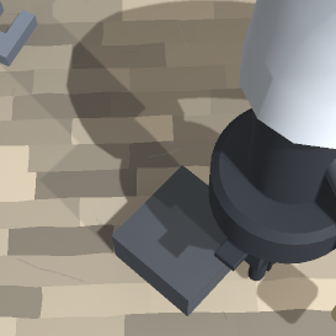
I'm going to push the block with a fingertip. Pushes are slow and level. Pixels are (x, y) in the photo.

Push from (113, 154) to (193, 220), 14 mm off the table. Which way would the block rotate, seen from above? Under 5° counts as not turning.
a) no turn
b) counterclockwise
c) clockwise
c
